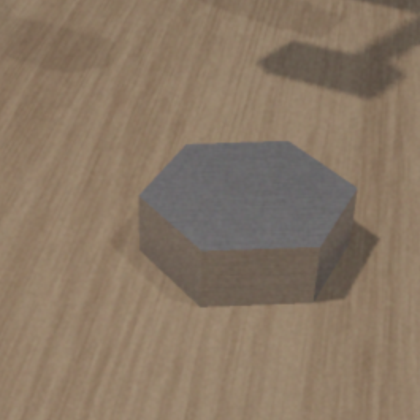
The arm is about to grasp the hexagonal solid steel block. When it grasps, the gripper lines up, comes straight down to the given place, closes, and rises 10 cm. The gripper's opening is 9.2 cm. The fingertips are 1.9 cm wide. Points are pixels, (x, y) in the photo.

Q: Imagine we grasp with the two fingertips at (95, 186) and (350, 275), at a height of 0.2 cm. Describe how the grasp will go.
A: It's held firmly, and lifts cleanly.
